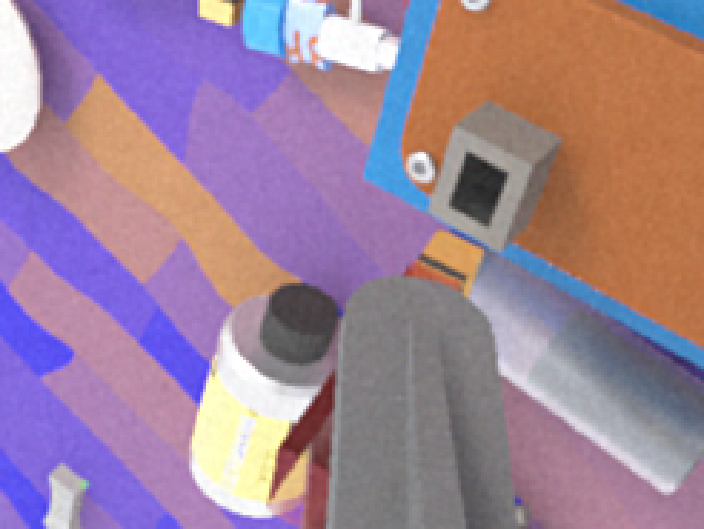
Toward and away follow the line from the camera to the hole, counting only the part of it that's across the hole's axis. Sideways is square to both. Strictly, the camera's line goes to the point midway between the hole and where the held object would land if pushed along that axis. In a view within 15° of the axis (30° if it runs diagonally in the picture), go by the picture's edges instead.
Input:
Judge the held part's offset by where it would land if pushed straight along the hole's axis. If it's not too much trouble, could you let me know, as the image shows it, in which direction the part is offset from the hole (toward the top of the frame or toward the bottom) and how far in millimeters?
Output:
Toward the bottom of the frame, 5.4 mm
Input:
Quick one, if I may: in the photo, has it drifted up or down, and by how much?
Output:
Down, 5.4 mm
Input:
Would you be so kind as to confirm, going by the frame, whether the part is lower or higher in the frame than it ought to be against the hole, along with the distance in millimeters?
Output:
Lower, 5.4 mm
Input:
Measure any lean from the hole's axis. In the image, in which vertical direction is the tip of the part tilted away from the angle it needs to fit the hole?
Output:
Up
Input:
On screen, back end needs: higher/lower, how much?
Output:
Higher, 9°
